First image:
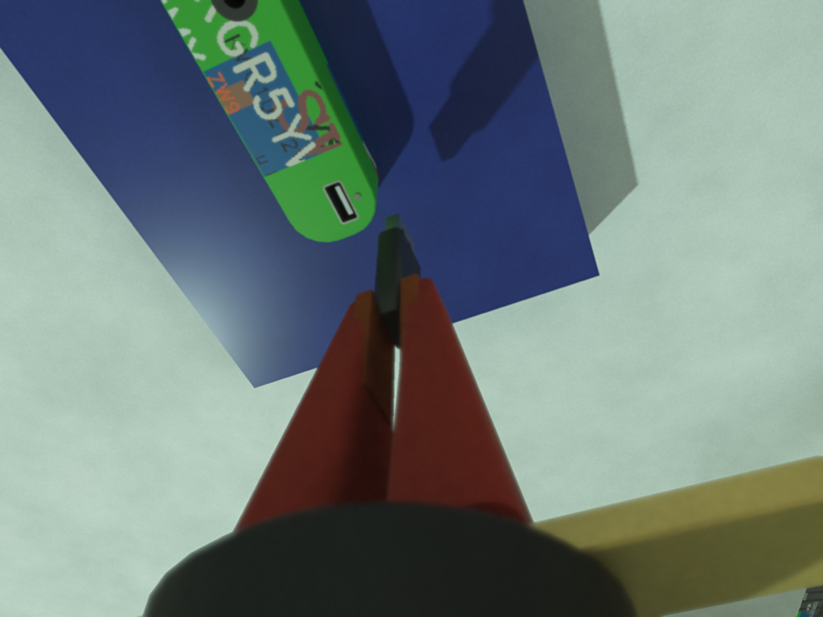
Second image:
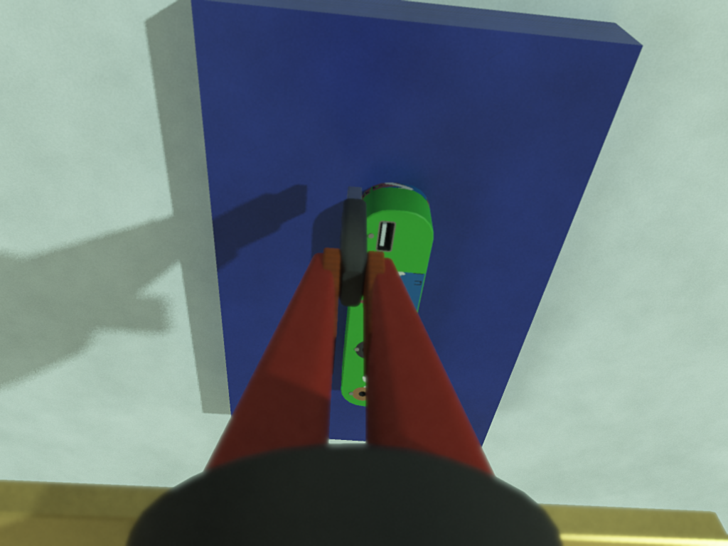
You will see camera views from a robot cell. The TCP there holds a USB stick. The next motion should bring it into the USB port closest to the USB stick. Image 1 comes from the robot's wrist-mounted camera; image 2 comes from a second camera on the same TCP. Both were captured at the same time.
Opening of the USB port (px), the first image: (341, 202)
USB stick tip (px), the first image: (400, 231)
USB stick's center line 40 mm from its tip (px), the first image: (398, 311)
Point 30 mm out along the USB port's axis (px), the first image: (330, 253)
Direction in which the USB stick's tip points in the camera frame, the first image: [-0.01, -0.61, 0.80]
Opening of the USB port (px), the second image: (385, 236)
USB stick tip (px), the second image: (353, 202)
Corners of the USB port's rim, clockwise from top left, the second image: (380, 221), (394, 222), (390, 250), (376, 249)
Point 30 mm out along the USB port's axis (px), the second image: (387, 291)
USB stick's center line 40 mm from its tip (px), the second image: (352, 273)
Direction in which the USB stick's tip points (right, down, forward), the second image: [-0.01, -0.61, 0.80]
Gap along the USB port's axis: 1.8 mm
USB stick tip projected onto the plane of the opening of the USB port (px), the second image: (353, 199)
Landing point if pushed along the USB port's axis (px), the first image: (400, 228)

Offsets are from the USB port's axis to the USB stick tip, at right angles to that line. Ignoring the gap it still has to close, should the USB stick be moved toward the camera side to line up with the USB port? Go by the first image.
Yes

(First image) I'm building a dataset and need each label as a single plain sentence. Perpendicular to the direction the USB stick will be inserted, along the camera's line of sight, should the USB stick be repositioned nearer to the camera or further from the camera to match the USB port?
It should be repositioned nearer to the camera.

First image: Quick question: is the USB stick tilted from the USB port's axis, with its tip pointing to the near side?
Yes

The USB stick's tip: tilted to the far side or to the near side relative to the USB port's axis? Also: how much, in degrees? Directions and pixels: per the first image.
Near side, 2 degrees

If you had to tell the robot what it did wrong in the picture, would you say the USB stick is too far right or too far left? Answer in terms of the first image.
I'd say it's too far right.

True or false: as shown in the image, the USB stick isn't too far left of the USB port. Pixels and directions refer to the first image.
True

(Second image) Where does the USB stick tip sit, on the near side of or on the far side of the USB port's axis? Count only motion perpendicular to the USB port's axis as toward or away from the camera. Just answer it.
Near side

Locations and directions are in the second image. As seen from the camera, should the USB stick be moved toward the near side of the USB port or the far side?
far

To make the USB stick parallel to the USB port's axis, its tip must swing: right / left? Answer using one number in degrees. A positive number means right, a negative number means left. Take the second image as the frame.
1

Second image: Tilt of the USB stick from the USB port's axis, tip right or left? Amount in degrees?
Left, 1 degree
